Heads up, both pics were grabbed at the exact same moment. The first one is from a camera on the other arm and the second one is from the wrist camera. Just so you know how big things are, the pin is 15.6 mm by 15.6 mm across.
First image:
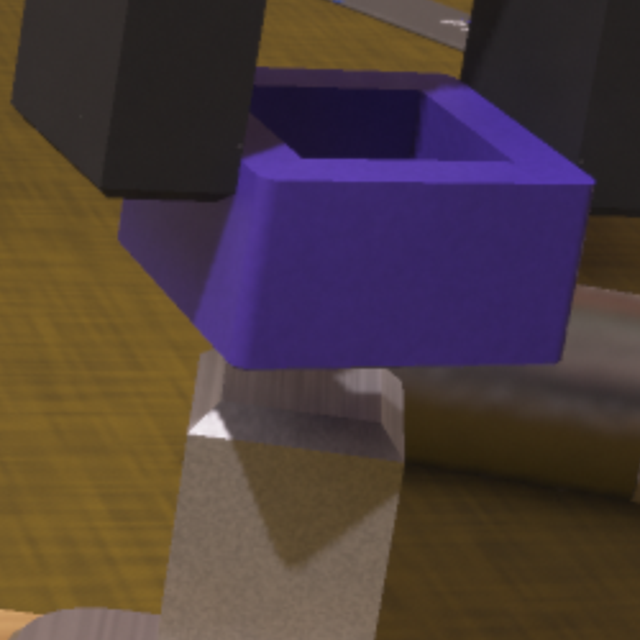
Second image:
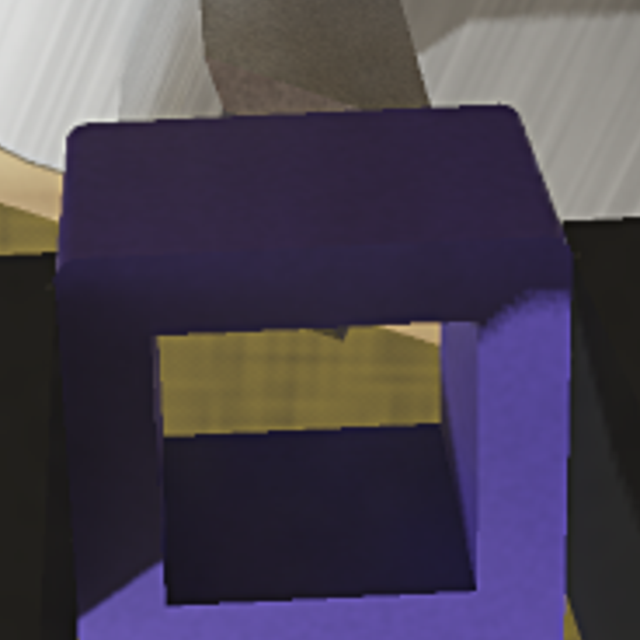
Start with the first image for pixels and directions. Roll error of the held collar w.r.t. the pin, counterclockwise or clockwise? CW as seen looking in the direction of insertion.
Counterclockwise

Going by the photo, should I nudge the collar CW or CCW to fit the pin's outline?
Nudge it 23° CW.

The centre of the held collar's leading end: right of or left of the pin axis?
Right

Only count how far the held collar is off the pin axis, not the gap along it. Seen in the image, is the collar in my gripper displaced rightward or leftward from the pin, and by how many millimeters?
Rightward, 1.4 mm

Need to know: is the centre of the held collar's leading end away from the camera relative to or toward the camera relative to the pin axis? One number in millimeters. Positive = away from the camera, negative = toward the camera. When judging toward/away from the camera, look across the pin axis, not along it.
-1.1

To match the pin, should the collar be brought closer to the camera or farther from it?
Farther
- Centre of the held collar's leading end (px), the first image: (335, 301)
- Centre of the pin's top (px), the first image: (303, 381)
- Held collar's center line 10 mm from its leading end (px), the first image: (356, 171)
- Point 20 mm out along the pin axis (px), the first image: (344, 125)
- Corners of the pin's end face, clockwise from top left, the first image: (228, 342), (380, 363), (381, 422), (221, 400)
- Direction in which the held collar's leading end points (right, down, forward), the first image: [-0.17, 0.95, 0.26]
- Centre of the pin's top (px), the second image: (277, 219)
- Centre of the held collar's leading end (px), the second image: (298, 309)
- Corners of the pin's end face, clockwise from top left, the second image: (223, 109), (401, 169), (329, 325), (155, 268)
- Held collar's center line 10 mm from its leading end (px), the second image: (312, 420)
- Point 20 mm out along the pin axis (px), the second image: (301, 431)
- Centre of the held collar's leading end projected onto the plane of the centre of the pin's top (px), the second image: (290, 242)
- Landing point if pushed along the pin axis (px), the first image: (320, 390)
